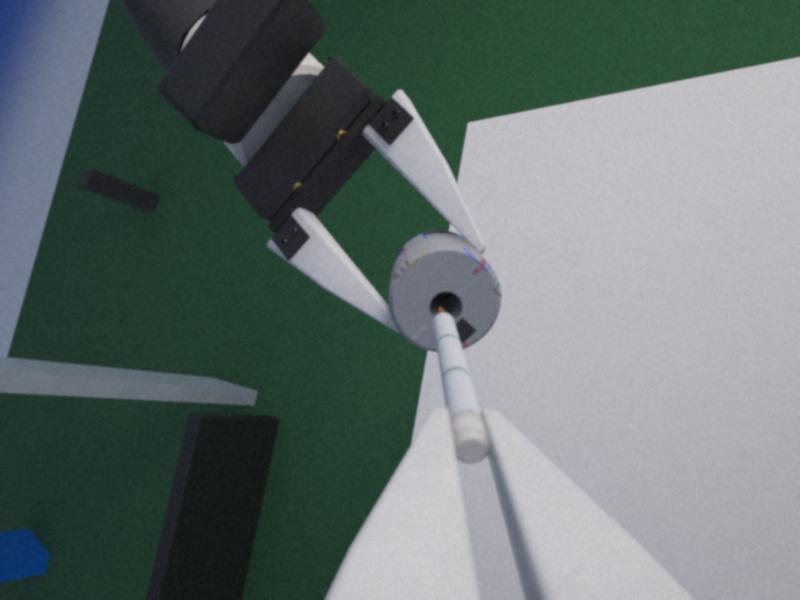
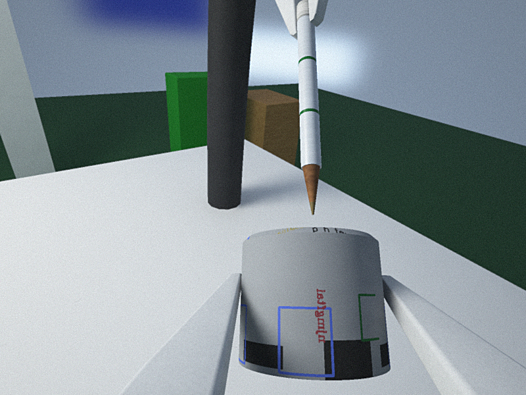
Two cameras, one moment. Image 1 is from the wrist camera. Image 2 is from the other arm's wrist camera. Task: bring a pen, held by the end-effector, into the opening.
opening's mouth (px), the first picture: (445, 307)
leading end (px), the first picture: (440, 307)
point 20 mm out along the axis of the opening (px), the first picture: (450, 323)
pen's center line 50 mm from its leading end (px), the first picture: (450, 356)
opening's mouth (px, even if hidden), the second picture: (311, 240)
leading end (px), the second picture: (313, 214)
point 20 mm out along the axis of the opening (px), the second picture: (310, 190)
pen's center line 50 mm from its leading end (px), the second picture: (308, 97)
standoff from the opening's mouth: 9 mm
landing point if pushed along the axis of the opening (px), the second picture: (313, 238)
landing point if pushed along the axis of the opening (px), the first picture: (438, 301)
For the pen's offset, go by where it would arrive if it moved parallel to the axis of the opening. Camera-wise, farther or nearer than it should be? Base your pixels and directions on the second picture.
Nearer
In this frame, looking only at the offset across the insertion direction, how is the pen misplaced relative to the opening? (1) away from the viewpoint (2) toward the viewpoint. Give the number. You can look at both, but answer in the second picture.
2
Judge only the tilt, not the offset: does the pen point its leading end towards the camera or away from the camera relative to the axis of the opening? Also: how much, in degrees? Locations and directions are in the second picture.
away, 1°
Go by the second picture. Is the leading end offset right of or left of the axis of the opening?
right
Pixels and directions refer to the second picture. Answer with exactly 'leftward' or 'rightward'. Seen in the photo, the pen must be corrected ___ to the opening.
leftward
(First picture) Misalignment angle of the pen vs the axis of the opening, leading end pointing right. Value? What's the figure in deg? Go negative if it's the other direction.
0
